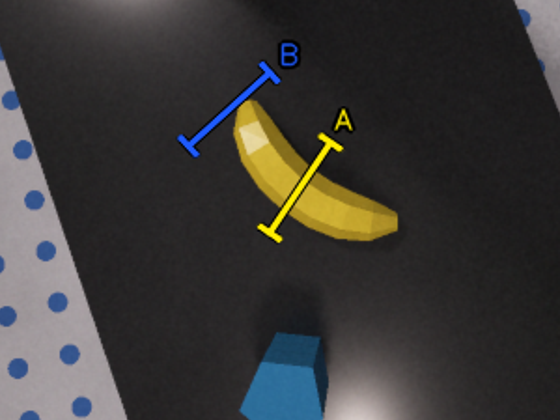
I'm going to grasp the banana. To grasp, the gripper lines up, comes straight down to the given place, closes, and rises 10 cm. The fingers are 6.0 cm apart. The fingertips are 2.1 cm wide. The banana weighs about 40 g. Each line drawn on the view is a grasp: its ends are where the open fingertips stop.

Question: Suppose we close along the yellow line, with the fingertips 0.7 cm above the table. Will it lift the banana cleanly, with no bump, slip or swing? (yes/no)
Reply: yes
